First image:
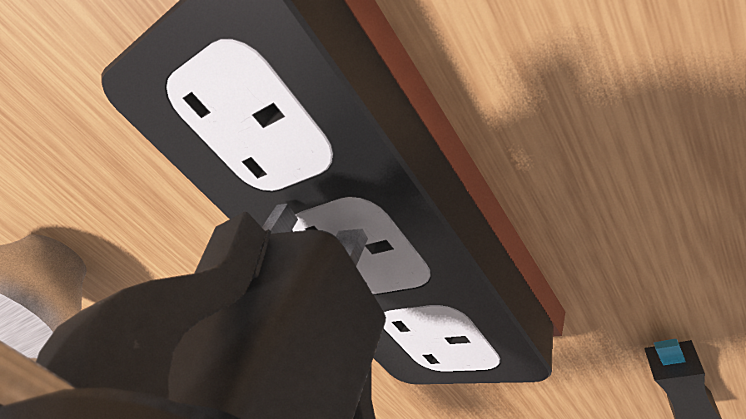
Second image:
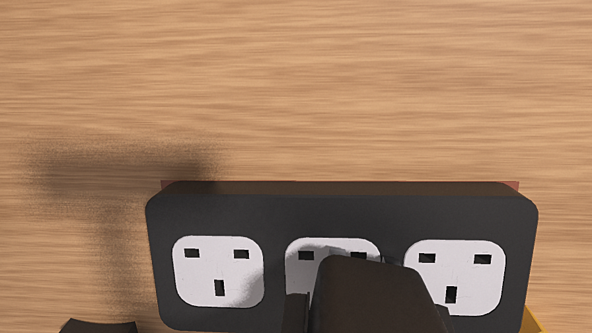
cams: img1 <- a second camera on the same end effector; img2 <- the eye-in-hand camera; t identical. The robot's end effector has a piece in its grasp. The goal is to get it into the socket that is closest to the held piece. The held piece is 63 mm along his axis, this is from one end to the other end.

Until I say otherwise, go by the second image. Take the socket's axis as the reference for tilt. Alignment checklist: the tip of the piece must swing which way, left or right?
right
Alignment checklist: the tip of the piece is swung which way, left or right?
left
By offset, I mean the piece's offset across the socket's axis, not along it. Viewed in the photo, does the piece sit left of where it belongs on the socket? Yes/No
No
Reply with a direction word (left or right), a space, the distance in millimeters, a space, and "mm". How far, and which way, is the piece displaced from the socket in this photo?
right 10.9 mm
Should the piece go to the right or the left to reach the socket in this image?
The left
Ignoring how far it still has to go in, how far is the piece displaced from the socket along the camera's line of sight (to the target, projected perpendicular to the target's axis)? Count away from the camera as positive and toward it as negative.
-0.8 mm
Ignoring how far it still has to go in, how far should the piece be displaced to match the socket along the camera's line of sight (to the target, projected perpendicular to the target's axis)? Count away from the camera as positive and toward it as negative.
+0.8 mm
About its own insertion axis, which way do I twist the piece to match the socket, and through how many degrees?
Counterclockwise, through 11 degrees.
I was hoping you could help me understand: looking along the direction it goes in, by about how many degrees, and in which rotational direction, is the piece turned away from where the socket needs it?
11° clockwise
